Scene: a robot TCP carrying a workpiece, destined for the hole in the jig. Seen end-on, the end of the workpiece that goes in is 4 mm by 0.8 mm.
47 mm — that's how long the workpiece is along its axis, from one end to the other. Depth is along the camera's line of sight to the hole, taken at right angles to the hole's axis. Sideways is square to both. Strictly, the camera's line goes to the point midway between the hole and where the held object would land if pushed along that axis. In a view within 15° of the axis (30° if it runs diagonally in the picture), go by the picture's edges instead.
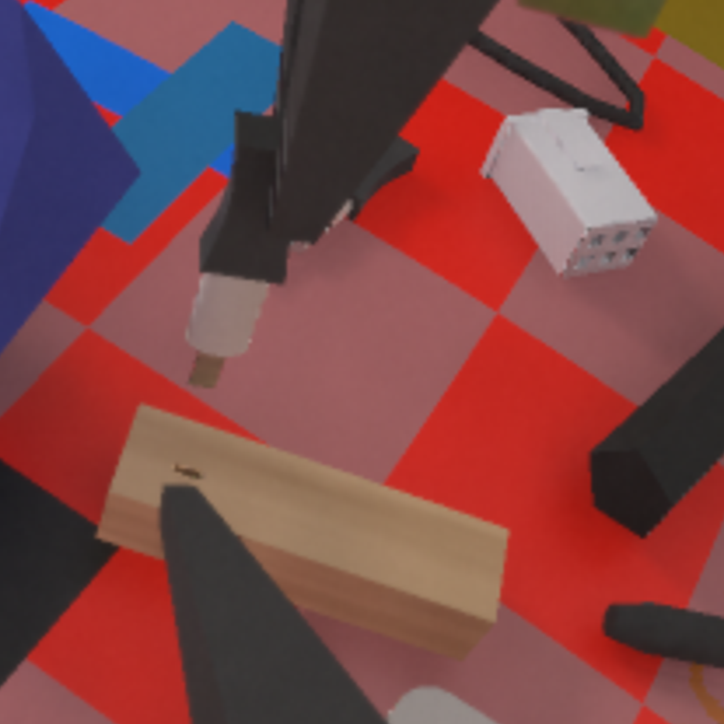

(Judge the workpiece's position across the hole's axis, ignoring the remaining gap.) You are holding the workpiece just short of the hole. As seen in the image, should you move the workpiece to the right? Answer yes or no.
Yes
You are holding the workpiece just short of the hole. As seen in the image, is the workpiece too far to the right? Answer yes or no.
No
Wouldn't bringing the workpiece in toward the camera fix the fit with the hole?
Yes
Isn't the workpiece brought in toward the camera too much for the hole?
No
